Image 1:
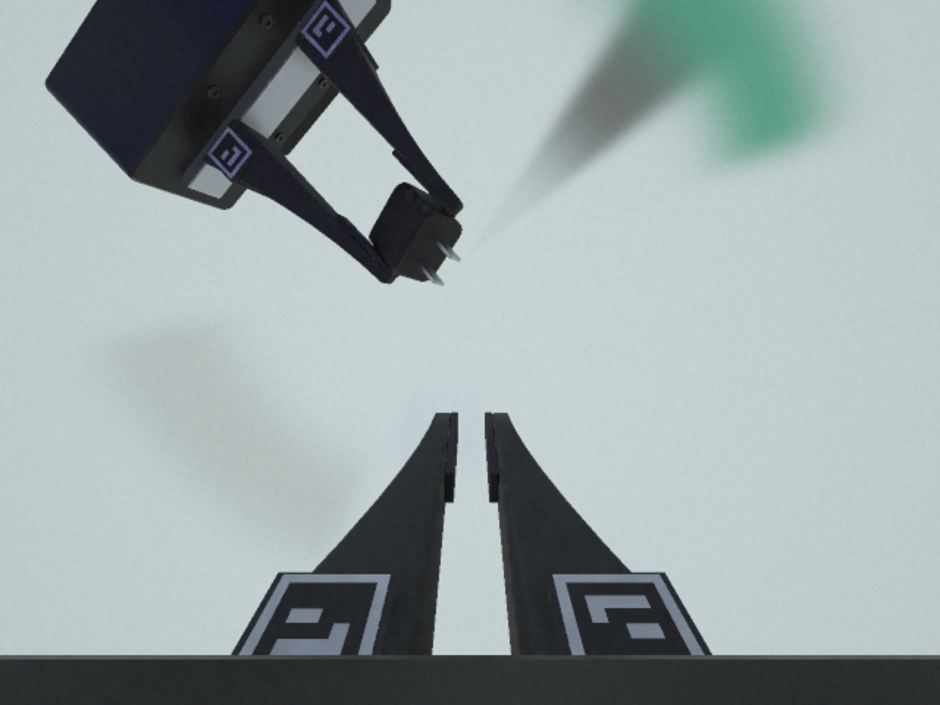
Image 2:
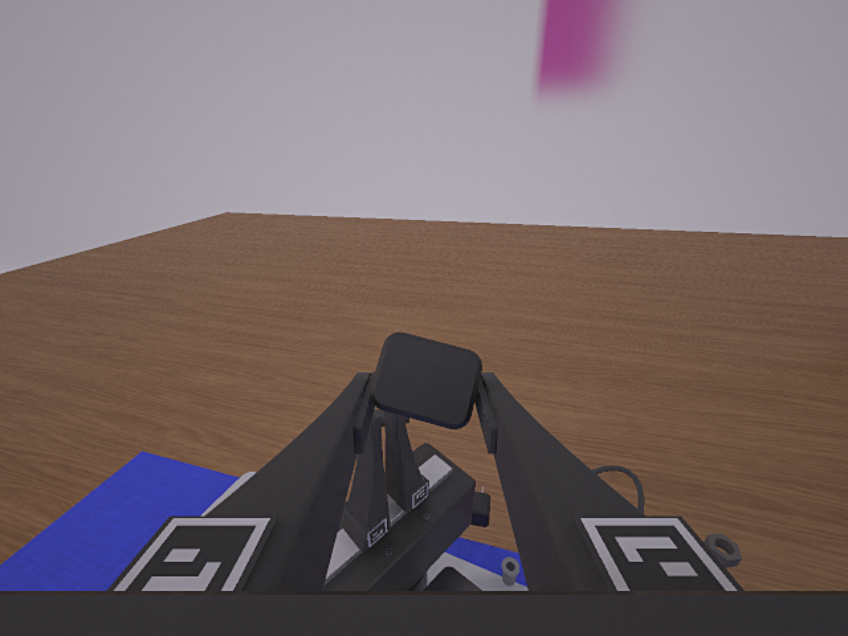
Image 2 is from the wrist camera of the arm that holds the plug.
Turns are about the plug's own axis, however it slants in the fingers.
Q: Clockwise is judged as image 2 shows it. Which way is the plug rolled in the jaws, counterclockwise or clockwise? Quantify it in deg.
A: 14.9° clockwise
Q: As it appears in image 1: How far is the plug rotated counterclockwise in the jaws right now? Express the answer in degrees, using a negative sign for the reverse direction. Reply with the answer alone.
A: +14.9
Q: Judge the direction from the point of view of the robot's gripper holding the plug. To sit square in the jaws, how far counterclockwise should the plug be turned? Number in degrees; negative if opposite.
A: +14.9
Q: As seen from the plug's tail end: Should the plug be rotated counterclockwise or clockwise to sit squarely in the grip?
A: counterclockwise
